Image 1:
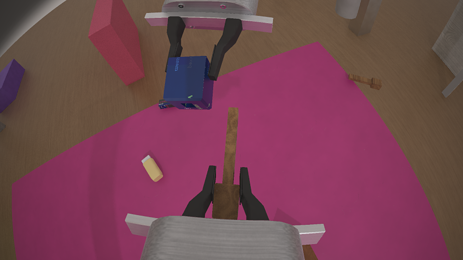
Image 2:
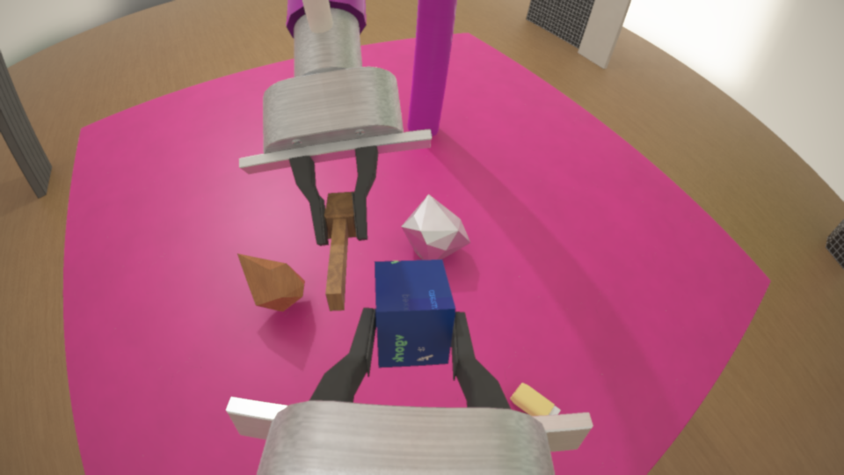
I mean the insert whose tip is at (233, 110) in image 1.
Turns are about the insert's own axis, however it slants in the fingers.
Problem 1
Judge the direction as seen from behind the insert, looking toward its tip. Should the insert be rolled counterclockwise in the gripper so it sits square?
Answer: No
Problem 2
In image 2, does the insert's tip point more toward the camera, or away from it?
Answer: Toward
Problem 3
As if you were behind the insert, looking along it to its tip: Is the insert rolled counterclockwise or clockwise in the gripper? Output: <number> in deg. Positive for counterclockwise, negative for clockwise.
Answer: 4
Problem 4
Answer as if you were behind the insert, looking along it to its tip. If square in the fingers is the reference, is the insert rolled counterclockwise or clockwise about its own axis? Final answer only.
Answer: Counterclockwise
